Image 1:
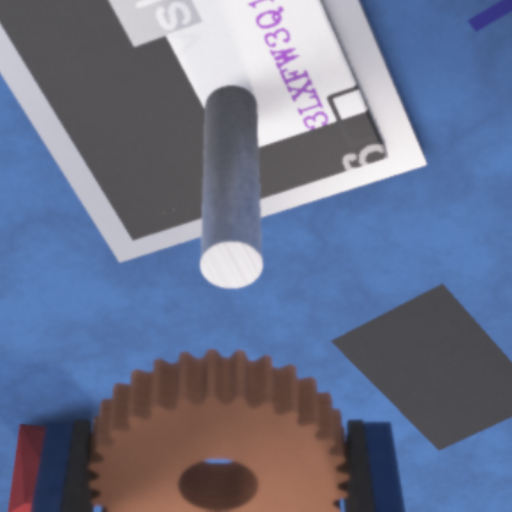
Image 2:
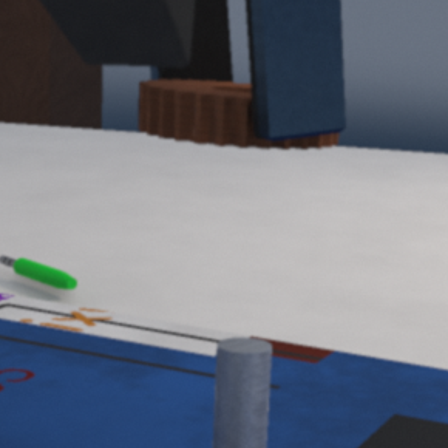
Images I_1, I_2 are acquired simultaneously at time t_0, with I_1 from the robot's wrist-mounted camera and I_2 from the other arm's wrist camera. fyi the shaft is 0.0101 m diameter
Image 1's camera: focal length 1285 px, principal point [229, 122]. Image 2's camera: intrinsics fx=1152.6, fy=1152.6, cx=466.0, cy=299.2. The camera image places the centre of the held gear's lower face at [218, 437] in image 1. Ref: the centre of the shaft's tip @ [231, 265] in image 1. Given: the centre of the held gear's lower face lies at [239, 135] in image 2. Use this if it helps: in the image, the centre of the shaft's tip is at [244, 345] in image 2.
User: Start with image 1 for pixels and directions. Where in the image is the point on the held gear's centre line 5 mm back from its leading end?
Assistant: [218, 467]
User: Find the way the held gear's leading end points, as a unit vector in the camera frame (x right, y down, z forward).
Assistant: [0.00, -0.58, 0.81]
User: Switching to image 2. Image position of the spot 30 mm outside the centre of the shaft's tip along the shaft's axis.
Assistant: [252, 186]
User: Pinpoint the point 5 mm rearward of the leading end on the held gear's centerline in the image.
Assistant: [241, 107]
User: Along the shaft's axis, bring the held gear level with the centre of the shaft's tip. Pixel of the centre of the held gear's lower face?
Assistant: [230, 349]
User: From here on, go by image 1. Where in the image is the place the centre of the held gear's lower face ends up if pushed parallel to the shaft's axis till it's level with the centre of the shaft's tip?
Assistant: [220, 247]
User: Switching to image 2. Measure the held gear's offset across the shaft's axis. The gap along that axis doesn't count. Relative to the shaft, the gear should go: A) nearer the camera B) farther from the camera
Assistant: B
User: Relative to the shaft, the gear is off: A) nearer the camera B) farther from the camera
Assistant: A
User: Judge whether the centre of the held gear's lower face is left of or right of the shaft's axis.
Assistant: left
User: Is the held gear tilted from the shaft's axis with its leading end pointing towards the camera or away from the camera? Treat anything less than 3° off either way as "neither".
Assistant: neither
